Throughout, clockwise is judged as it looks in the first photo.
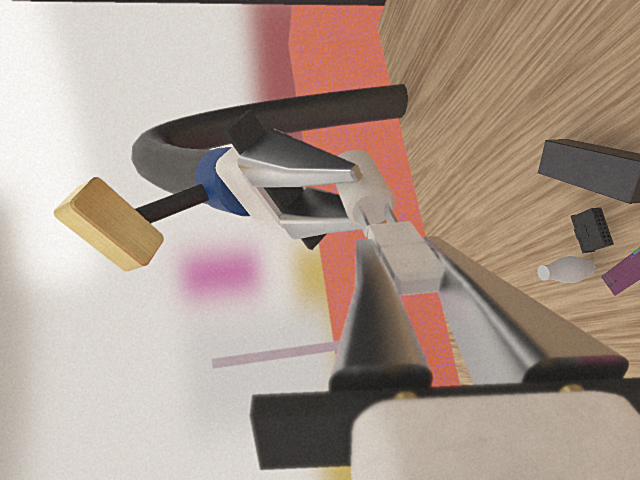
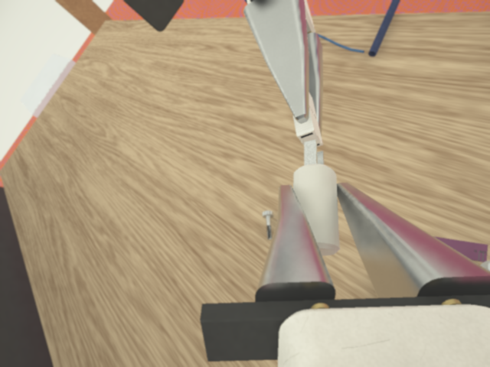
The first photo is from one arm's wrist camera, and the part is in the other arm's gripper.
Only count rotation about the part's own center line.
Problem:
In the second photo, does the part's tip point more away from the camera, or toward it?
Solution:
away
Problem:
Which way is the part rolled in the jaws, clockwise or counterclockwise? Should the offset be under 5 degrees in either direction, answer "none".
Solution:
clockwise
